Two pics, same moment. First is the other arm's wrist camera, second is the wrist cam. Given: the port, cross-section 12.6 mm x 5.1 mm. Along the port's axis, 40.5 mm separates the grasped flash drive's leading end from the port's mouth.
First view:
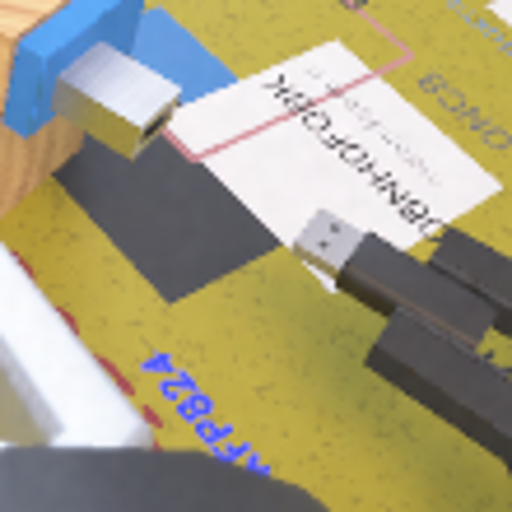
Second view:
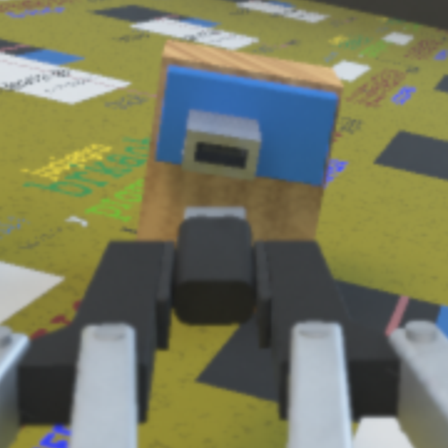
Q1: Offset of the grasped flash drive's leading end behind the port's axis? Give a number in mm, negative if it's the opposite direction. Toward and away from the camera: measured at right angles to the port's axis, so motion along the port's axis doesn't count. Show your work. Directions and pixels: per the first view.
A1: The first view: tip at (304, 229), port at (156, 124)
The second view: tip at (215, 218), port at (221, 155)
Let g be the gap along the axis, d the offset away from the first view's camera, and s the offset downward in the first view
s ≈ 2.7 mm
In the first view it looks 39.5 mm out along the axis: 0.96 g + 0.26 d = 39.5
In the second view it looks 12.8 mm out along the axis: 0.25 g + 0.78 d + 0.58 s = 12.8
Solving: g = 40.8 mm, d = 1.3 mm
=> 1.3

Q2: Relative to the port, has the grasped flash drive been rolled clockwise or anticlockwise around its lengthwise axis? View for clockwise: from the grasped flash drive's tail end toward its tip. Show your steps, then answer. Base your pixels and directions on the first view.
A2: Across its tip, its midline runs from (291, 247) to (318, 211)
Matched to the port, that would run from (292, 244) to (316, 214)
So it's rolled about 8° anticlockwise
=> Anticlockwise
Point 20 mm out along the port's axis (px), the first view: (231, 169)
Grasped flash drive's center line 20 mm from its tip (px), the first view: (382, 276)
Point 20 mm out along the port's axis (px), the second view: (221, 178)
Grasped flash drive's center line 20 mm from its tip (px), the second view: (214, 250)
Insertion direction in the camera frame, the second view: [-0.15, -0.30, 0.94]
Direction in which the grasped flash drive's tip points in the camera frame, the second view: [-0.15, -0.30, 0.94]
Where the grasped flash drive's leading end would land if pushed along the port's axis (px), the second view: (215, 166)
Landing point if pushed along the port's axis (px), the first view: (151, 135)
